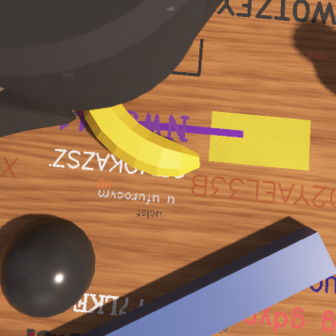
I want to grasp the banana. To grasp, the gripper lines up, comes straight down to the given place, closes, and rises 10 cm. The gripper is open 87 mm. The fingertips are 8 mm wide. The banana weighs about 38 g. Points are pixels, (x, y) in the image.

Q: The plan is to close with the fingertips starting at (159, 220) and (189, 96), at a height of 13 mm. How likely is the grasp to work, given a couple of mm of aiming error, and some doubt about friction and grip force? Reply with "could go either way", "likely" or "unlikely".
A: could go either way
